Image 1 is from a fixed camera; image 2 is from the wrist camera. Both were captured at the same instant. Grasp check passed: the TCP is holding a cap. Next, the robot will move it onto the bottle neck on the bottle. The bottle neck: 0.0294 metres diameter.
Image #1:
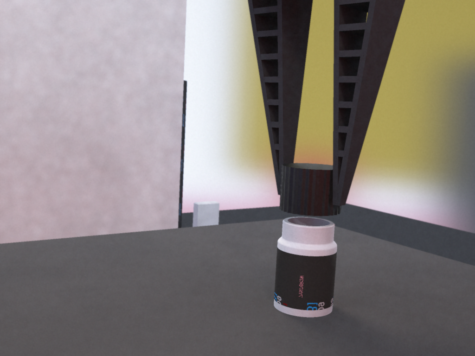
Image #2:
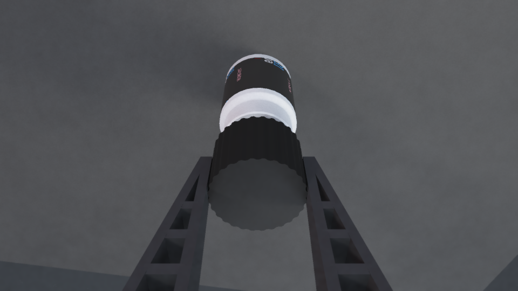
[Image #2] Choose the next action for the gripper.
It's lined up and straight, so push it straight on.
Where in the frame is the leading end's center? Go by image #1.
(309, 210)
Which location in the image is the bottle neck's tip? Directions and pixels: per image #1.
(308, 221)
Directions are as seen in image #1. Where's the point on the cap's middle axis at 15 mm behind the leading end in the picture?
(311, 184)
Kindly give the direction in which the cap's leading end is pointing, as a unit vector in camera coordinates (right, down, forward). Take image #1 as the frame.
[-0.04, 0.99, 0.12]
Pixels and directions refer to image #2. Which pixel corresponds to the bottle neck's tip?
(257, 142)
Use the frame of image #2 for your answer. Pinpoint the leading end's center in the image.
(257, 152)
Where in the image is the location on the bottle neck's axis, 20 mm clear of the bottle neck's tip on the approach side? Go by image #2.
(257, 174)
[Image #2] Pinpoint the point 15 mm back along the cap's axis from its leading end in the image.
(257, 177)
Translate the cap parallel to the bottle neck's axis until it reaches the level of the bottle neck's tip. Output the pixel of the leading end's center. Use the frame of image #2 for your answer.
(257, 143)
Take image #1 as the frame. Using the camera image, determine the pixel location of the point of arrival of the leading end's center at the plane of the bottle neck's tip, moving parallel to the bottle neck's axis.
(309, 221)
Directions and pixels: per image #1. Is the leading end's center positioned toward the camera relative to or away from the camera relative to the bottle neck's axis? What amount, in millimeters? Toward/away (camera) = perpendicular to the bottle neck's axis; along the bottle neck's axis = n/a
Away, 0.1 mm
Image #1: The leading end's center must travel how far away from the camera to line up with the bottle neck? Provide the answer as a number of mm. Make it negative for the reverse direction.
-0.1
